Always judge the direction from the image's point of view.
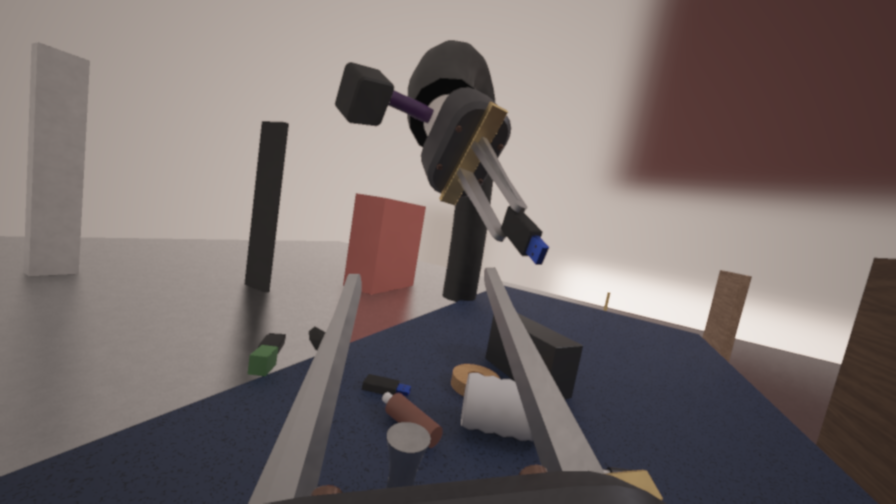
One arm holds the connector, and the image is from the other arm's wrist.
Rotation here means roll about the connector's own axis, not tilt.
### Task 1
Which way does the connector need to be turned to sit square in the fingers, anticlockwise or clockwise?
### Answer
Clockwise
